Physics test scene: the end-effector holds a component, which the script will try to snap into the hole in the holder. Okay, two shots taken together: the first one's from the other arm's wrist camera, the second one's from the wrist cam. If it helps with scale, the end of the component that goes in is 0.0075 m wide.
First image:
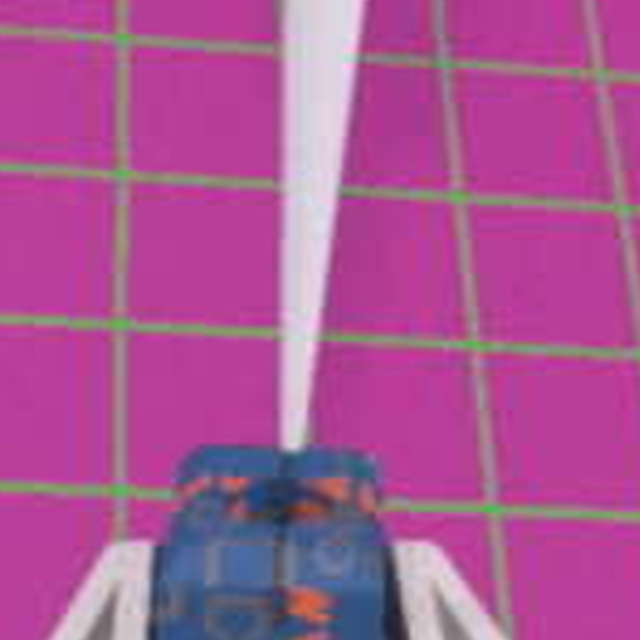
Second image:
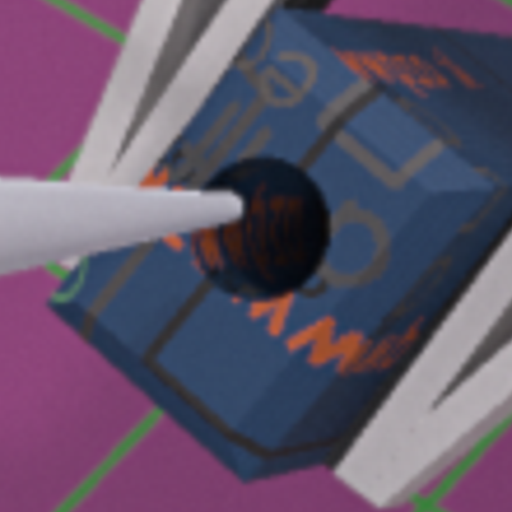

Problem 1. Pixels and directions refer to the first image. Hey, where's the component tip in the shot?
[290, 447]
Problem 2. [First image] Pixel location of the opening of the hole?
[278, 501]
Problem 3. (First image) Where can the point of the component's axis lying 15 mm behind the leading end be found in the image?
[305, 247]
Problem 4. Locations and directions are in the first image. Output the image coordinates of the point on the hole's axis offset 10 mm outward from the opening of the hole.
[280, 374]
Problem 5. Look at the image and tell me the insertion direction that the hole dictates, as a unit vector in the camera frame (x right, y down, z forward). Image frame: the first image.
[-0.01, 0.97, 0.23]
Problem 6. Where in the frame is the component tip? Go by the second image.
[229, 207]
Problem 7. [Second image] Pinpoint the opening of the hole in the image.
[259, 229]
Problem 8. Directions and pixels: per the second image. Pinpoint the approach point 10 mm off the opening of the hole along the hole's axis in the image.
[196, 232]
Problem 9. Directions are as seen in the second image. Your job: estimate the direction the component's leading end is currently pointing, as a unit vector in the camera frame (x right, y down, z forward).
[0.62, -0.12, 0.78]
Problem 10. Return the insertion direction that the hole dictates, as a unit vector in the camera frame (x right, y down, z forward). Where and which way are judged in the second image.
[0.54, -0.10, 0.83]
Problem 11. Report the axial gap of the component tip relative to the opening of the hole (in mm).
5
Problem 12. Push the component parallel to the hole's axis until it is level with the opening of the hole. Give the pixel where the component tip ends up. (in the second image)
[258, 206]
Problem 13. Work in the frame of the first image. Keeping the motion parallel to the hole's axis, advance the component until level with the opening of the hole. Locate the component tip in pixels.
[290, 507]
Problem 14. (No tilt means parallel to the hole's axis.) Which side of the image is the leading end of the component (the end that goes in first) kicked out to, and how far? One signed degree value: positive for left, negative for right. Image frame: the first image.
3°
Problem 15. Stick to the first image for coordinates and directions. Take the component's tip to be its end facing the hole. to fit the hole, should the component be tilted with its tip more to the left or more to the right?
right
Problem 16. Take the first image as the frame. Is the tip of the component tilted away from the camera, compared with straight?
No
